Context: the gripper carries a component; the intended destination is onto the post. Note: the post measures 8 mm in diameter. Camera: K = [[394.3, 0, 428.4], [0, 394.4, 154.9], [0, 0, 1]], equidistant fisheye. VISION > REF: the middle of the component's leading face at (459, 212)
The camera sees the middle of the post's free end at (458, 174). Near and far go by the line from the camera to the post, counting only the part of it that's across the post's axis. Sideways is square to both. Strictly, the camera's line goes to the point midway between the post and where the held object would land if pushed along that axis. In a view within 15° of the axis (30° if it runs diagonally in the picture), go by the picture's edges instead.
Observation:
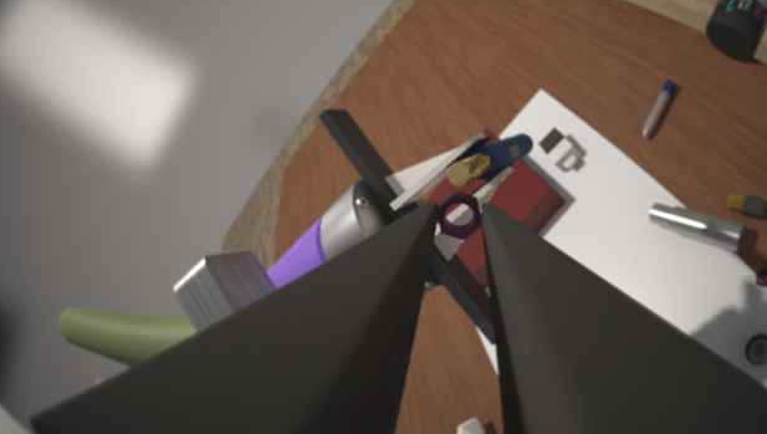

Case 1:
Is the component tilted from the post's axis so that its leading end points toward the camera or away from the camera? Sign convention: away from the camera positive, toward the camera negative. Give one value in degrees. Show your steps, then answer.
Leading end at (459, 212)
10 mm back along its center line: (459, 220)
If it were straight, that would be at (448, 220)
The difference has a component of 8.4 px toward the camera
At about 3.07 px/mm, that's 8.4 / 3.07 = 2.7 mm
Its back end leans asin(2.7 / 10) = 16° that way, so its leading end points away from the camera
=> 16
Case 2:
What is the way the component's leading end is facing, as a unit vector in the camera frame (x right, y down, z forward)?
[0.08, -0.12, 0.99]
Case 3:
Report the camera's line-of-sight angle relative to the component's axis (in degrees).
15
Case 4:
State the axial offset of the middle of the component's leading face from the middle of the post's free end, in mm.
2.3
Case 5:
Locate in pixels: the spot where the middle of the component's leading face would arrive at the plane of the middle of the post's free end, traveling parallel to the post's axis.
(461, 210)
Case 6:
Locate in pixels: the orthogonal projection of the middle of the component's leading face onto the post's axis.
(455, 175)
